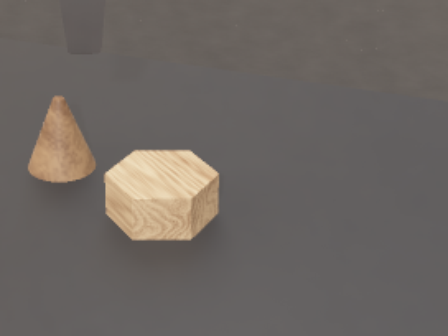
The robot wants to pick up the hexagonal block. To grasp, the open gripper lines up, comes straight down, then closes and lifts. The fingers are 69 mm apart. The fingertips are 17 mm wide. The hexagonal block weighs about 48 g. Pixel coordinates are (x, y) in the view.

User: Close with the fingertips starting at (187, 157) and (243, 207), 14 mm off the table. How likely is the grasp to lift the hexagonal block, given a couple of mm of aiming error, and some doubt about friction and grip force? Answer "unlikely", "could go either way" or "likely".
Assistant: could go either way
